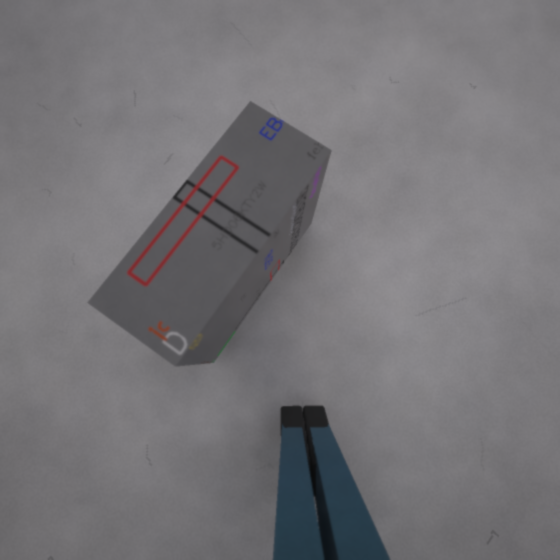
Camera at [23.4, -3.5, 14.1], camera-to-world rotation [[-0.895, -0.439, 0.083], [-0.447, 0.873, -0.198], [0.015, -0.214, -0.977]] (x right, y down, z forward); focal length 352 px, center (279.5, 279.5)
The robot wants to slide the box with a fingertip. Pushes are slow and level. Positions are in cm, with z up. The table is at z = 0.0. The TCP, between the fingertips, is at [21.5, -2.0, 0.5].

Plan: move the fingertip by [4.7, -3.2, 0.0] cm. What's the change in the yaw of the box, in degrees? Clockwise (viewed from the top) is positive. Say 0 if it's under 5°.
25

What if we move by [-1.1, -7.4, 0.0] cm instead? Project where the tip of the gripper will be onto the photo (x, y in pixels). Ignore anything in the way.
[406, 256]
